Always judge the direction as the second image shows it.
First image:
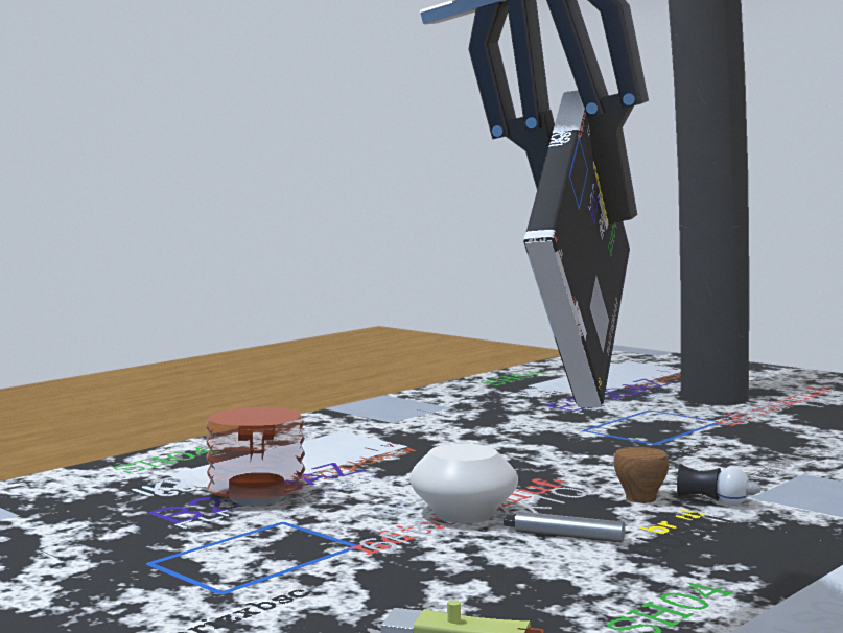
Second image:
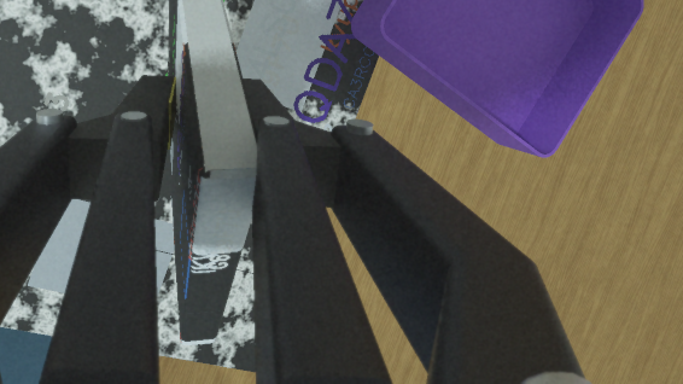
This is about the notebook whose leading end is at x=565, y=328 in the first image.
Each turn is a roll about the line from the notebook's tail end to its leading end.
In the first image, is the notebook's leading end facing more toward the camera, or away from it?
toward
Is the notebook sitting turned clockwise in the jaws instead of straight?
no
